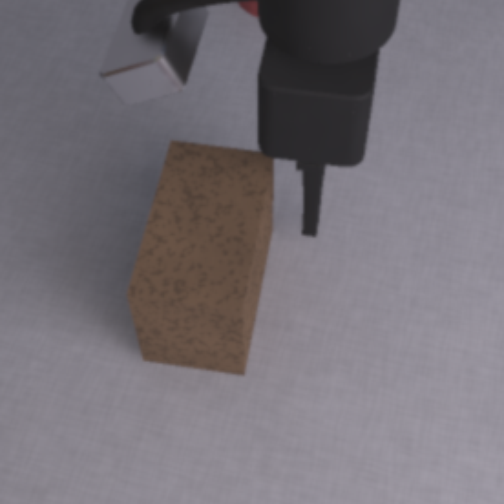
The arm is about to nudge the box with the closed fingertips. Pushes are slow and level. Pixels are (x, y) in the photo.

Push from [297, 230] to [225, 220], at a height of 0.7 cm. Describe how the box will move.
It slides, and turns counterclockwise by about 25° (seen from above).
